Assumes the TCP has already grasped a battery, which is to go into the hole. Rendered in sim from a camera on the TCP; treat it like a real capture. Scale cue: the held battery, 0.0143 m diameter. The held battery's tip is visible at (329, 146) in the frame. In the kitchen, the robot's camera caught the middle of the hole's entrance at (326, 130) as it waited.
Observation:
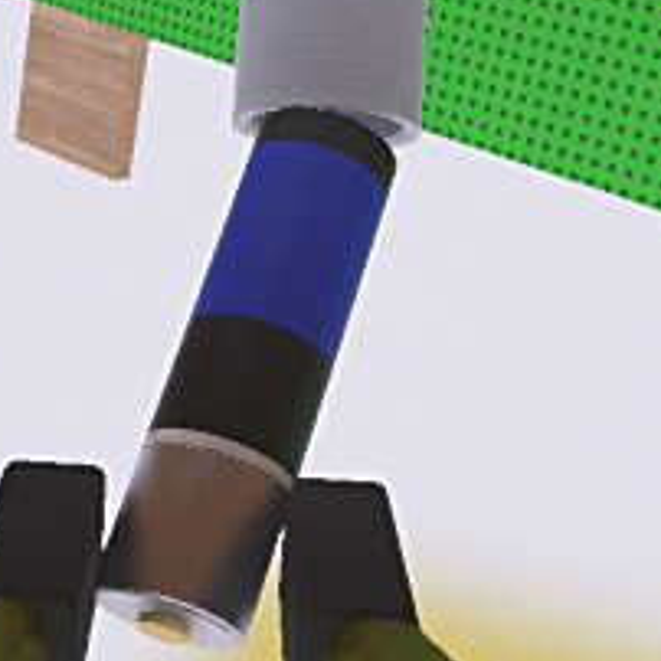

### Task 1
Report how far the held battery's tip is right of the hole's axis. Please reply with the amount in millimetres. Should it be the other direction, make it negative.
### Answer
0.4
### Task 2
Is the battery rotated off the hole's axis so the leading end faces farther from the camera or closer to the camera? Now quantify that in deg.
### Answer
17° farther
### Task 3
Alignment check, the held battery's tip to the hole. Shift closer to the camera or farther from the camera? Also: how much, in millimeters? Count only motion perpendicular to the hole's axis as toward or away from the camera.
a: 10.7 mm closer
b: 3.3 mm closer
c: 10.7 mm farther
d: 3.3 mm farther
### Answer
d
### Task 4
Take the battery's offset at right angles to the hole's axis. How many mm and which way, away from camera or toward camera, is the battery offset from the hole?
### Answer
3.3 mm toward the camera.
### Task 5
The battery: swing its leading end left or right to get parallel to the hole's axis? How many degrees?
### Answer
14° left
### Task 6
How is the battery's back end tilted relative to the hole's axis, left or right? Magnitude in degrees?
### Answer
14° left
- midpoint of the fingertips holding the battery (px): (193, 533)
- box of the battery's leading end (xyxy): [261, 103, 398, 186]
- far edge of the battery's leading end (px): (322, 180)
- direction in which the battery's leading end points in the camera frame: [0.29, -0.86, 0.42]
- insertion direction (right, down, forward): [0.06, -0.99, 0.15]
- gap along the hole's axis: 2.5 mm
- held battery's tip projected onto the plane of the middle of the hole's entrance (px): (330, 121)
